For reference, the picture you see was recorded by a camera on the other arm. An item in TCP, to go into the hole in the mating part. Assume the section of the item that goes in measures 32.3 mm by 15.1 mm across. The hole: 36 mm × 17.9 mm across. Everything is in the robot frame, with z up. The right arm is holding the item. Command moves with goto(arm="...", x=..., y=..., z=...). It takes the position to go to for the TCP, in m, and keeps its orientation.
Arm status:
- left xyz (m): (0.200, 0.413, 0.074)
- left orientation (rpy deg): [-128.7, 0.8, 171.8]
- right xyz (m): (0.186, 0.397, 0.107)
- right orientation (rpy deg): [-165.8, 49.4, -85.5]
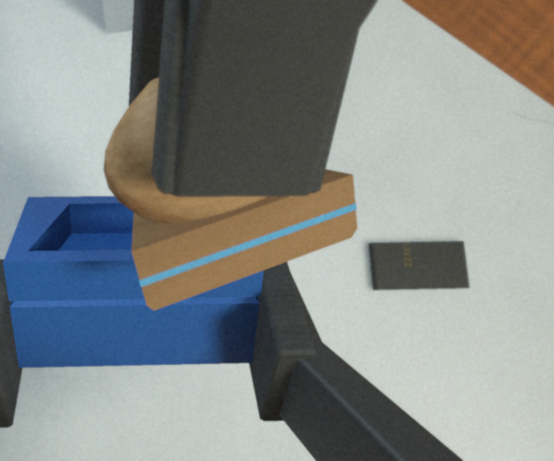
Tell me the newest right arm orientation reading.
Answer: [-165.8, 49.4, -85.5]
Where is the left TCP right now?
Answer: (0.200, 0.413, 0.074)
